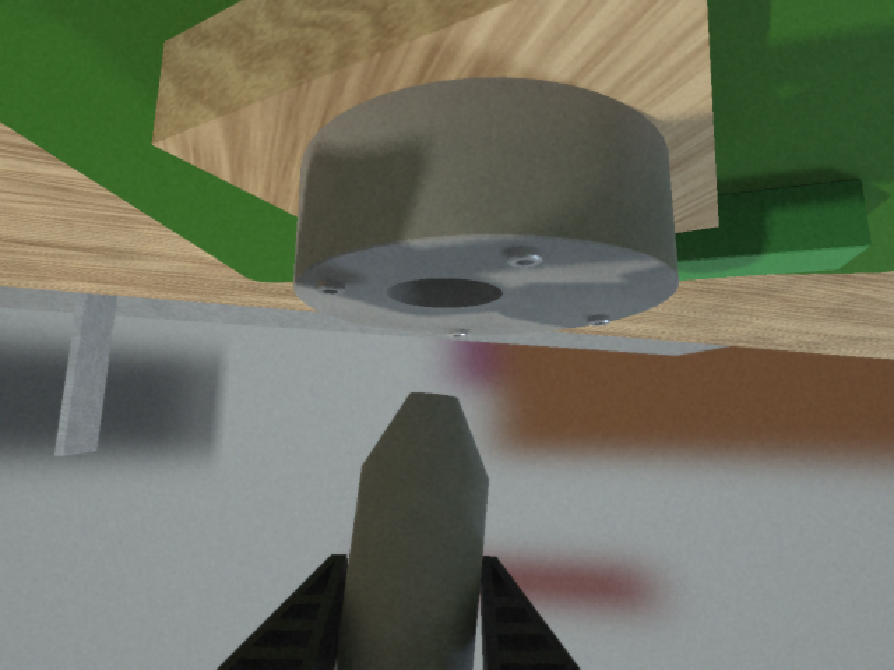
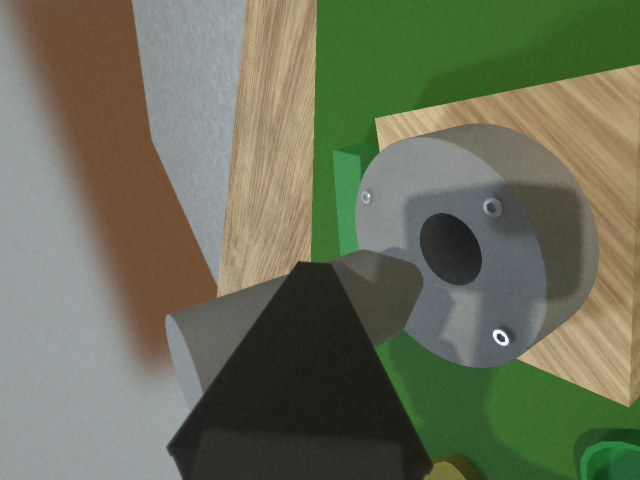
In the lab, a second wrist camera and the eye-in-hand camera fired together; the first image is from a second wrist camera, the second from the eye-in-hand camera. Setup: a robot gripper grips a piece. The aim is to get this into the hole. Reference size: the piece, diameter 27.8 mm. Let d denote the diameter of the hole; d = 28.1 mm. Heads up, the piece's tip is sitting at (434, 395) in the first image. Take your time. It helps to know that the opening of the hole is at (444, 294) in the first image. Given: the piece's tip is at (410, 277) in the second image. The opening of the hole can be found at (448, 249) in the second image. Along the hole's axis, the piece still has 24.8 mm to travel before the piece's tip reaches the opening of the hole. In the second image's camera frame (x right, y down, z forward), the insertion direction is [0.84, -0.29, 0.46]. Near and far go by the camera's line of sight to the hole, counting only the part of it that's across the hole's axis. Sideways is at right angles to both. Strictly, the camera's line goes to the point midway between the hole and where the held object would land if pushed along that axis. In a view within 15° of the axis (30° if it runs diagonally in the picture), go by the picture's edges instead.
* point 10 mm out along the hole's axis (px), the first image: (444, 335)
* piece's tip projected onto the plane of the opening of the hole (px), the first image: (435, 289)
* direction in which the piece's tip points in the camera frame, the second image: [0.81, -0.23, 0.54]

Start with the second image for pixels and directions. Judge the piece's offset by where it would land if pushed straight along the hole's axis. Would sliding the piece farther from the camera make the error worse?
No
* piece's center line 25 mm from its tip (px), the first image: (421, 512)

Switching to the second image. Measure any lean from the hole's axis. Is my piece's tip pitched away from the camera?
Yes.

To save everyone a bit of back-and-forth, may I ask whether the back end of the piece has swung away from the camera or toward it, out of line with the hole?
Toward
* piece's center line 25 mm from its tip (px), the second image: (351, 302)
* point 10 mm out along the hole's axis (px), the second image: (429, 258)
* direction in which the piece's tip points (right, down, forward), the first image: [0.11, -0.97, 0.22]
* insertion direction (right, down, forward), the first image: [0.01, -0.98, 0.19]
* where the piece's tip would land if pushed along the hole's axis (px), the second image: (460, 253)

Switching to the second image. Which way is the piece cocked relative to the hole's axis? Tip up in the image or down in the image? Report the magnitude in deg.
1.8 deg down

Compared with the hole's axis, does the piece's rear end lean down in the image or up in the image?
up
